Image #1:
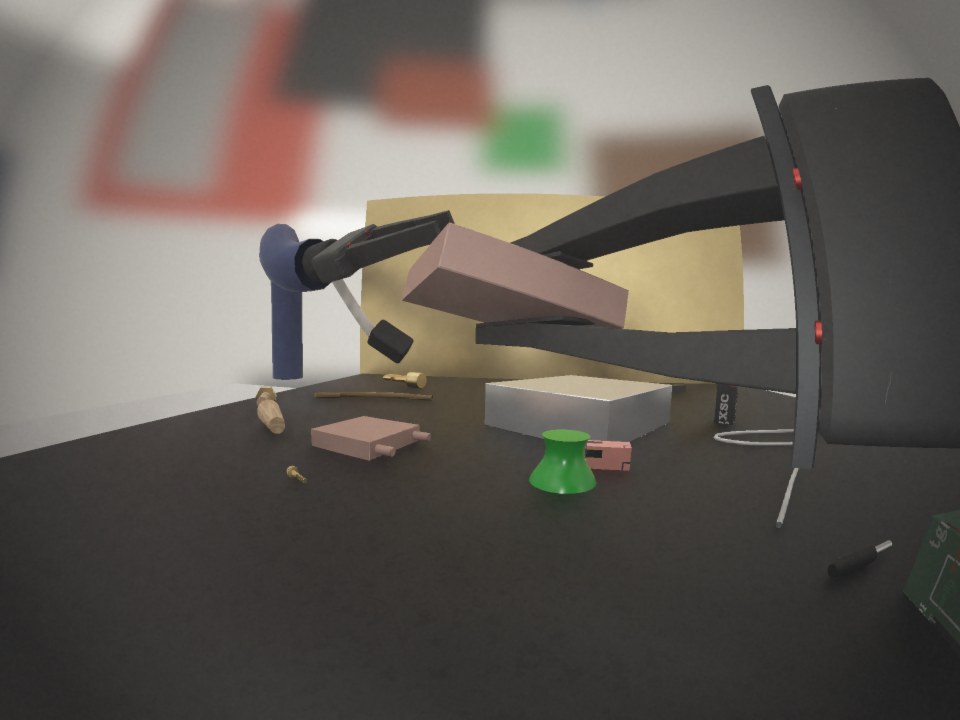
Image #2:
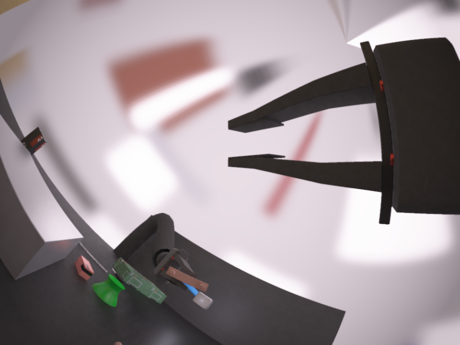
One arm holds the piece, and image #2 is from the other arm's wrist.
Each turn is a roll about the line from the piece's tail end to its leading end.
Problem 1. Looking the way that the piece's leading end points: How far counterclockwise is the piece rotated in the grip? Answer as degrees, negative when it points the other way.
-13

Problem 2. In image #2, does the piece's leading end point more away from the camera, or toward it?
Toward

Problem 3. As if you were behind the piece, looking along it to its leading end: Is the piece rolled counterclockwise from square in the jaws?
No
